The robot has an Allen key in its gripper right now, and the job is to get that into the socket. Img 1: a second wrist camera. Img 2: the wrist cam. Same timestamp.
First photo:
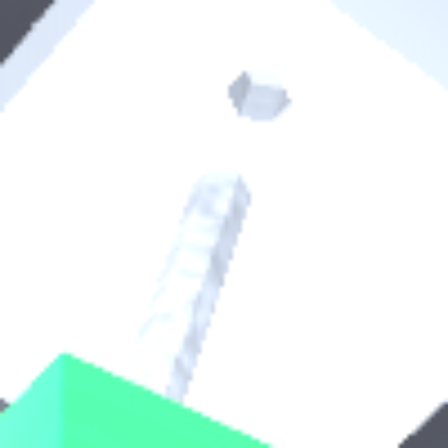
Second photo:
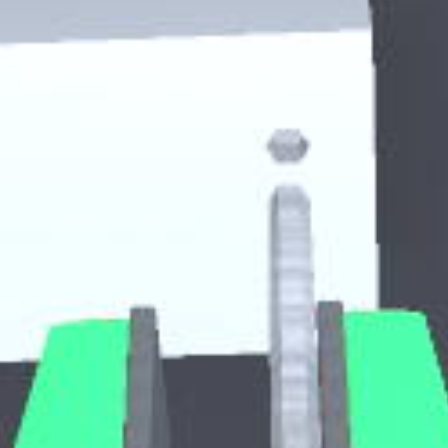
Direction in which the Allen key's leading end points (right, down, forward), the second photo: [0.02, -0.42, 0.91]
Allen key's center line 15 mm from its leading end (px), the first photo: (160, 367)
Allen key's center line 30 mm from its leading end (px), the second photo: (295, 428)
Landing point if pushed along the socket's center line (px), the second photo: (287, 144)
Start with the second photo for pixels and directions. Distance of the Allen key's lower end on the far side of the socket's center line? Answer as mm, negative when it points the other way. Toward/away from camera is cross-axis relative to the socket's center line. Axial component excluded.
-0.1
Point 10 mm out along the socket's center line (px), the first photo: (222, 199)
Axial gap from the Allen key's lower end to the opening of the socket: 9.3 mm
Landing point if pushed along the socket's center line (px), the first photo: (256, 94)
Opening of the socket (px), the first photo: (258, 96)
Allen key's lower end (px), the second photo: (289, 199)
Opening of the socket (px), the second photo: (287, 146)
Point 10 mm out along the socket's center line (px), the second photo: (289, 205)
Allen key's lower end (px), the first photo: (223, 189)
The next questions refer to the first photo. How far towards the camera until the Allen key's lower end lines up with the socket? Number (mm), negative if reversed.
-0.1
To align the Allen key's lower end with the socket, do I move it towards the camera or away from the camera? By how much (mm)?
Away, 0.1 mm
